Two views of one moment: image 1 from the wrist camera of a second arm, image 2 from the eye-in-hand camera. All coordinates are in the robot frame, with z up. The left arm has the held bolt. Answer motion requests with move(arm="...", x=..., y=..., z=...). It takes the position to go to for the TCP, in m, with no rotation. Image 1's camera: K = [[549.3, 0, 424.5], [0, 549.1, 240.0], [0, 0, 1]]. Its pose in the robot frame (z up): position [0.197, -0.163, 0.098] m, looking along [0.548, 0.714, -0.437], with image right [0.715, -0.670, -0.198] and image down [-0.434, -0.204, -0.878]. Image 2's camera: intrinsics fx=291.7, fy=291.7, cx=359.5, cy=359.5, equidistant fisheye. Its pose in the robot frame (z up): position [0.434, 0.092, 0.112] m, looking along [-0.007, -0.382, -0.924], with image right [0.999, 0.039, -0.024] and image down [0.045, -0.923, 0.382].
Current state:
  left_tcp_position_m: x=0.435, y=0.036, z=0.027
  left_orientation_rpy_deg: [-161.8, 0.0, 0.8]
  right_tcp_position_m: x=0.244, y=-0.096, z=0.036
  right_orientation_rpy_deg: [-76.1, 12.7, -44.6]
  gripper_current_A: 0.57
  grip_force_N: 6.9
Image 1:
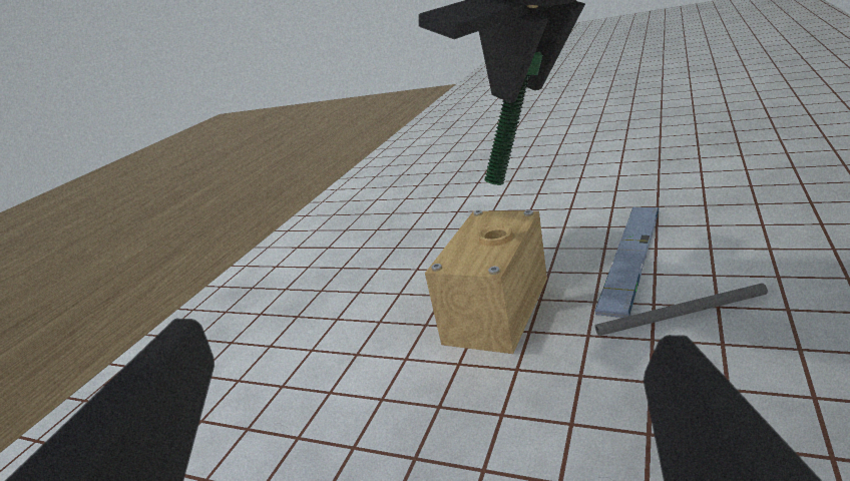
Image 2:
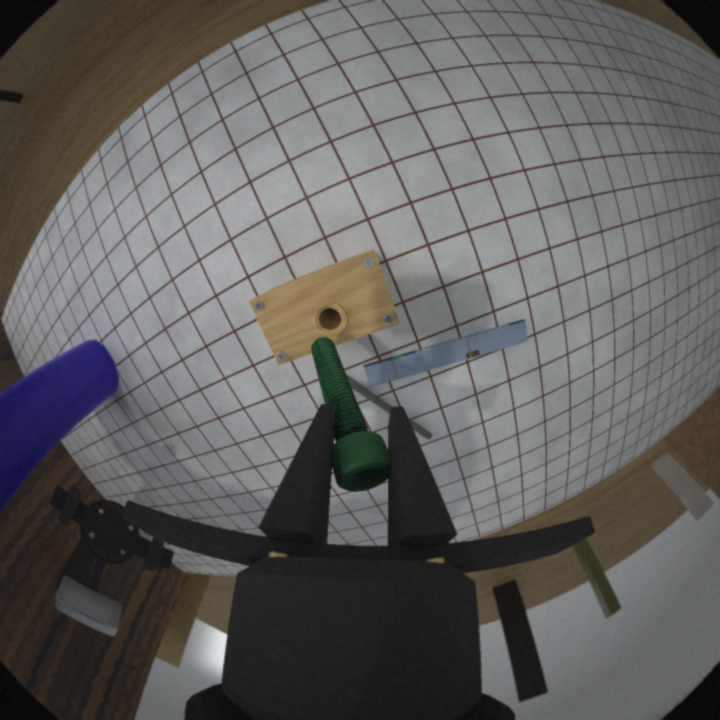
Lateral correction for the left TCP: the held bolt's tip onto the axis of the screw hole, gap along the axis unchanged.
move(arm="left", x=0.434, y=0.041, z=0.027)
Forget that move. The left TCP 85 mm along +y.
move(arm="left", x=0.435, y=0.121, z=0.027)
